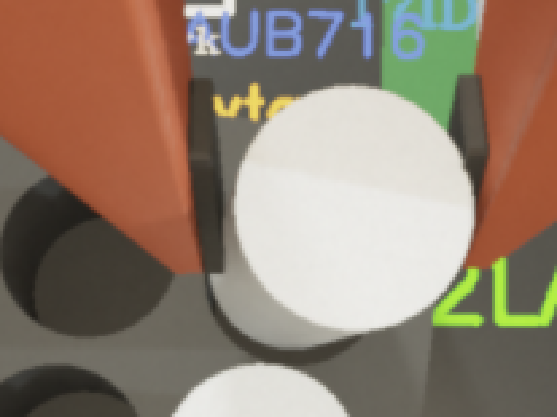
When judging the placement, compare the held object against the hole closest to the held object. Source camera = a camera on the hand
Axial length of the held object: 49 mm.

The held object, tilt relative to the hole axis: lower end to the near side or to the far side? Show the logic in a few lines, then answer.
Lower end at (290, 267)
30 mm back along its center line: (324, 237)
If it were straight, that would be at (292, 188)
The difference has a component of 45.3 px to the near side
At about 8.38 px/mm, that's 45.3 / 8.38 = 5.4 mm
Its upper end leans asin(5.4 / 30) = 10° that way, so its lower end points to the far side
So: far side
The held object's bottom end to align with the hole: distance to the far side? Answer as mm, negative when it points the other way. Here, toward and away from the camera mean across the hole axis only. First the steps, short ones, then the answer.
Lower end at (290, 267), hole at (294, 278)
Gap along the axis ≈ 5.8 mm
Pushed straight in, it lands at (290, 278)
Its miss has a component of 0.4 px to the near side
Scale that way ≈ 6.54 px/mm
Offset = 0.4 / 6.54 = 0.1 mm
So: 0.1
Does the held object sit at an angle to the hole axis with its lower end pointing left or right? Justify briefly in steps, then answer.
Lower end at (290, 267)
30 mm back along its center line: (324, 237)
If it were straight, that would be at (292, 188)
The difference has a component of 33.5 px right
At about 8.73 px/mm, that's 33.5 / 8.73 = 3.8 mm
Its upper end leans asin(3.8 / 30) = 7° that way, so its lower end points left
So: left
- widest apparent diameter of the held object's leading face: 148 px
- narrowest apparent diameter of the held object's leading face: 144 px
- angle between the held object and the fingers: 28°
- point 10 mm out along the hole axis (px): (294, 257)
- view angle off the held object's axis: 10°
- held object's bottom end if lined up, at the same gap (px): (294, 266)
